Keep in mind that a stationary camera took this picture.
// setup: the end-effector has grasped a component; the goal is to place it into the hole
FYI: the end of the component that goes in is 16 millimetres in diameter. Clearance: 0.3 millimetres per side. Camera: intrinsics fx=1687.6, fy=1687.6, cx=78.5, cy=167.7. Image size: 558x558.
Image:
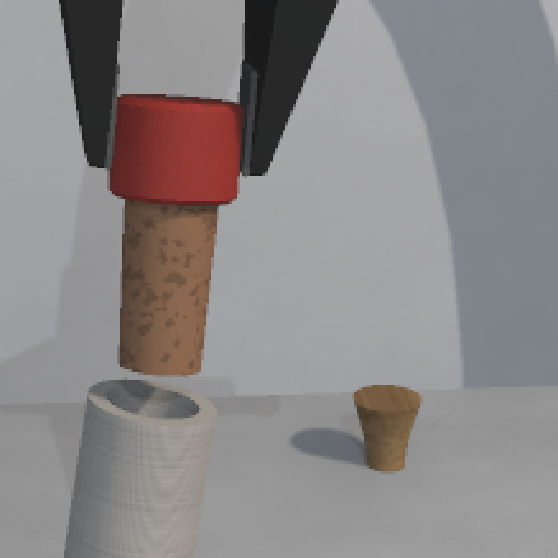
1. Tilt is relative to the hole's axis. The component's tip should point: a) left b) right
a
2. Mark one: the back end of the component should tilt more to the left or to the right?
right
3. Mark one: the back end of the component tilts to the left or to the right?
left
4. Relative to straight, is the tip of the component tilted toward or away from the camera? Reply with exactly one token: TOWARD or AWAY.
TOWARD
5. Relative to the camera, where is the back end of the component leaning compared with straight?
Away from the camera
